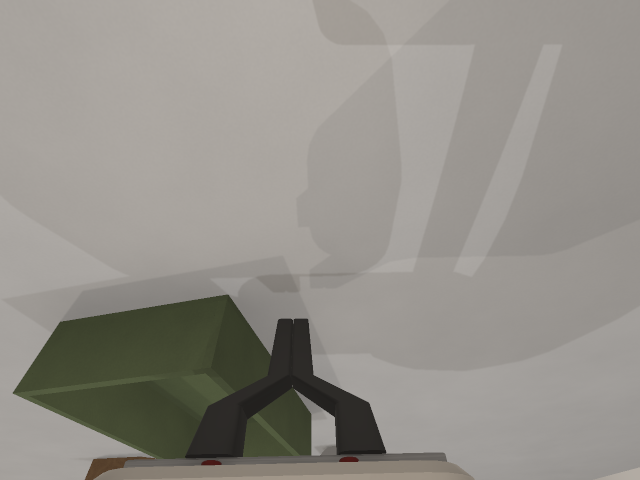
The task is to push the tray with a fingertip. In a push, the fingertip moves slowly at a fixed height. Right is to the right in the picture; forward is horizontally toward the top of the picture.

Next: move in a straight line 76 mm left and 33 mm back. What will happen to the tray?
It slides, and turns counterclockwise by about 35° (seen from above).

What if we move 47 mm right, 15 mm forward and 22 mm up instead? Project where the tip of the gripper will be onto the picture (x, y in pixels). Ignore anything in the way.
(432, 360)

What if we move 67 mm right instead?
(457, 324)
